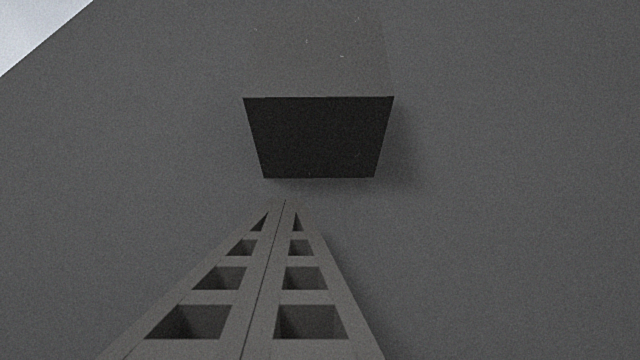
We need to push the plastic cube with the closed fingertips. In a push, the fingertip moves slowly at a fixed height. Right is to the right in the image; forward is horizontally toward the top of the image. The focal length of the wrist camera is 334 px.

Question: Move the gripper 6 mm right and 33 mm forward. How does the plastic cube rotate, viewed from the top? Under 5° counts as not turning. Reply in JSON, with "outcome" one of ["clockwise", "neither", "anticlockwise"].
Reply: {"outcome": "neither"}
